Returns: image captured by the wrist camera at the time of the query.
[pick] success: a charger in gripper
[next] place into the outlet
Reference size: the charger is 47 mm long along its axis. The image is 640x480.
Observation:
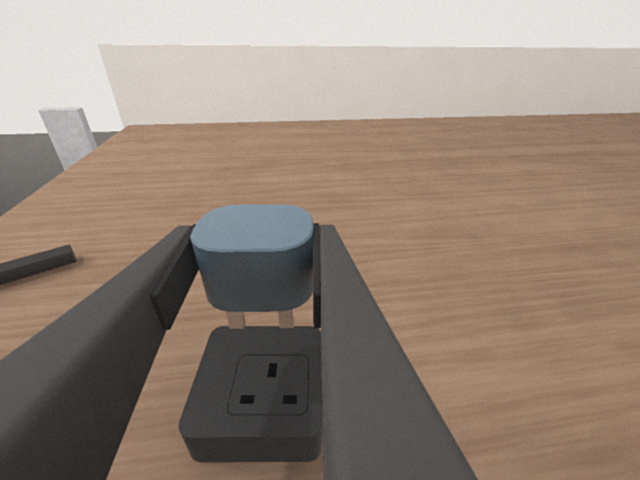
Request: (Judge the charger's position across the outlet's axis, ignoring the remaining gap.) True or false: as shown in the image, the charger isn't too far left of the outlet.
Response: True
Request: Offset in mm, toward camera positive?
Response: -5.4 mm
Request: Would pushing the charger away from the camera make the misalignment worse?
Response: Yes
